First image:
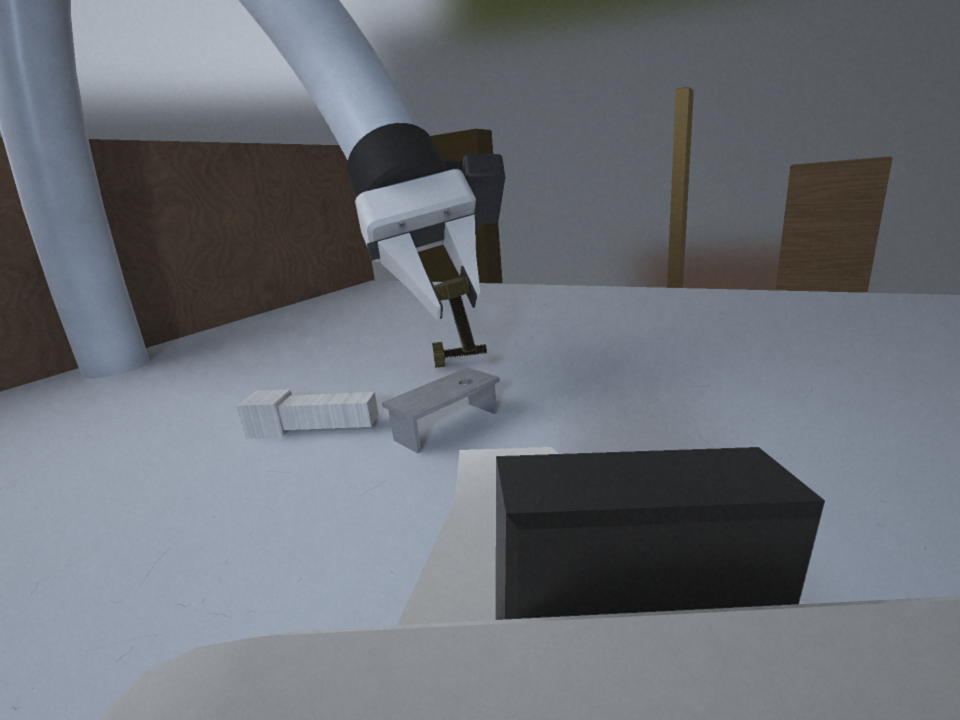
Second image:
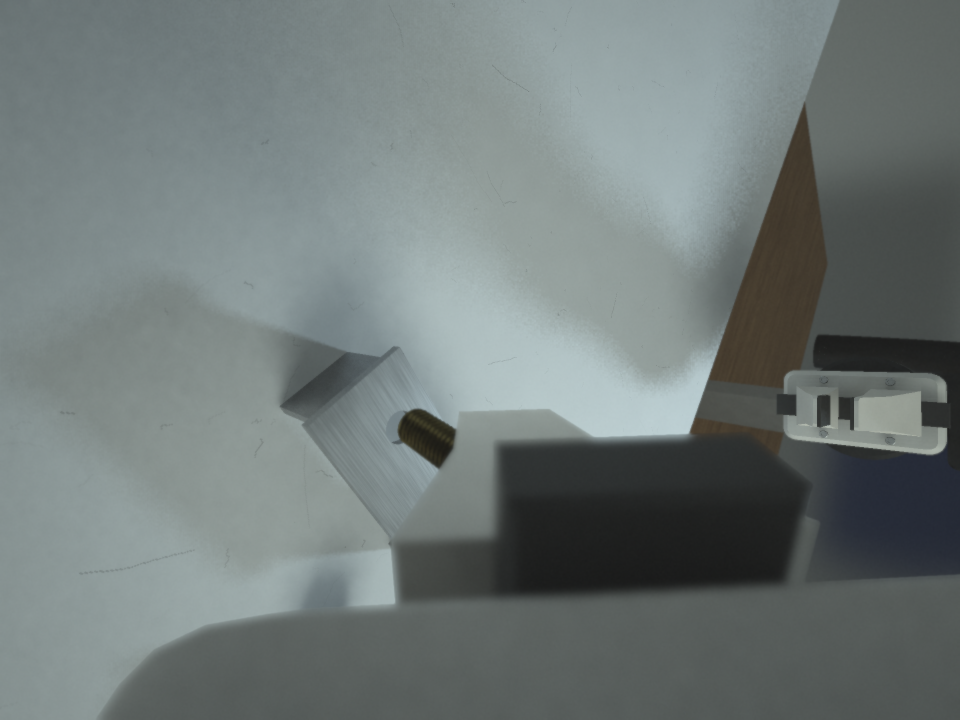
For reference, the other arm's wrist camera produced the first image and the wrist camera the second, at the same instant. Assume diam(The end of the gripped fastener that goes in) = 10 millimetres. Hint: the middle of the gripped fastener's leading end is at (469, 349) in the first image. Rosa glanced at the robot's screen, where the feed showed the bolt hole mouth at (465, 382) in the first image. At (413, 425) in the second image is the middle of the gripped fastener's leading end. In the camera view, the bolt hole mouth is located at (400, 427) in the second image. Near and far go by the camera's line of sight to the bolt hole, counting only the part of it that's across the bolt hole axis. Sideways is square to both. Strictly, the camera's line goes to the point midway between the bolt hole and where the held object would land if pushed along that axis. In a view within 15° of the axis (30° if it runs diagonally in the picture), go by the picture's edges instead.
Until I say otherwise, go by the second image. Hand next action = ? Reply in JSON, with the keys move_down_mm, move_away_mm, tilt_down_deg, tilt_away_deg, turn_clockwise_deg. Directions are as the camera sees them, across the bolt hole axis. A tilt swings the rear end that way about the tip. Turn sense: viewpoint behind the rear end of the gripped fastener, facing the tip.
{"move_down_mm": 1.6, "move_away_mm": 11.7, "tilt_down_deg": -10, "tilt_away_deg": 0, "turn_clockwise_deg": 0}
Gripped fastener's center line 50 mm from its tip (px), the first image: (450, 282)
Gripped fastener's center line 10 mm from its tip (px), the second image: (435, 440)
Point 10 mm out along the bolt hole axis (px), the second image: (420, 434)
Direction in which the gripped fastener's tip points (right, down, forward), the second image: [-0.63, -0.24, 0.74]
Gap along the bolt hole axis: 20.3 mm
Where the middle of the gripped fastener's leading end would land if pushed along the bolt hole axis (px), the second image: (371, 412)
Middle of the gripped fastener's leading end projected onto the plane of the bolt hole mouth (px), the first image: (472, 375)

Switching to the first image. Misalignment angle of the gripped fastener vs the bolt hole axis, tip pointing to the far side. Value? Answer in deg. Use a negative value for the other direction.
-3

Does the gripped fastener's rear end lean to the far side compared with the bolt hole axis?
Yes
